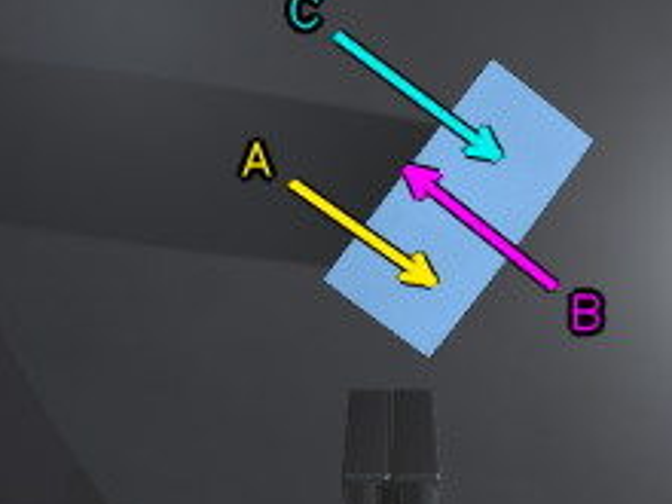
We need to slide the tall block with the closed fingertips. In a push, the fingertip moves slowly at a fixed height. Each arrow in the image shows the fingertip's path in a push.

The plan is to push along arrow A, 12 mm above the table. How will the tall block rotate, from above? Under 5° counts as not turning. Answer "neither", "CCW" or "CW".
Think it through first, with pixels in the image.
The push goes from (293, 184) to (430, 280).
In the image, it goes mostly right.
The center of mass is at (438, 203). Projected to the push's height, it's at (429, 201).
The push's line passes below the center of mass.
Pushing right, below the center of mass, turns it counterclockwise.
Answer: CCW
